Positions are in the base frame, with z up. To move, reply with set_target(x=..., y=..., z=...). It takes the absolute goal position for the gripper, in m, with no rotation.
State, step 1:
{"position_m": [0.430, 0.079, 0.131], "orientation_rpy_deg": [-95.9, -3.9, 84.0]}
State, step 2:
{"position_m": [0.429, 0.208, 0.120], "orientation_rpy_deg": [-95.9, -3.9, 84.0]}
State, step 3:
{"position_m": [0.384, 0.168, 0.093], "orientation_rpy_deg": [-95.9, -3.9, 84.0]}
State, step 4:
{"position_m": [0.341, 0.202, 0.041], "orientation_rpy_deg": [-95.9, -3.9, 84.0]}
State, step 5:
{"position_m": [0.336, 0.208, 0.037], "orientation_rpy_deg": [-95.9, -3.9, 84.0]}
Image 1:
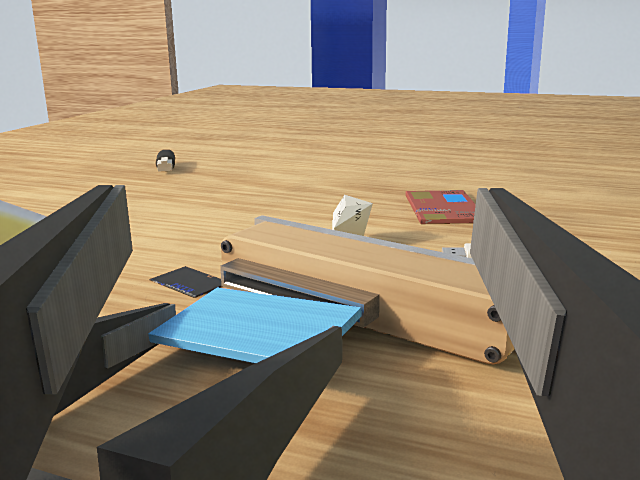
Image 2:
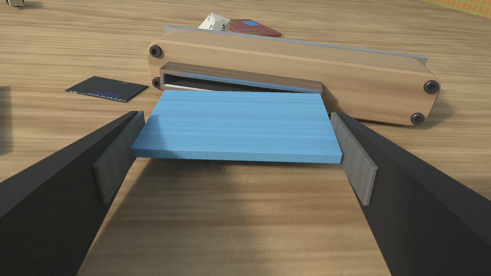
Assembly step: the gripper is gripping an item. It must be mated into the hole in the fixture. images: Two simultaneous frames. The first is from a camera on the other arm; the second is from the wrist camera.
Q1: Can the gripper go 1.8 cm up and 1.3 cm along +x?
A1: set_target(x=0.349, y=0.208, z=0.055)

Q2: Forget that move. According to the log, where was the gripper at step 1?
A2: [0.430, 0.079, 0.131]
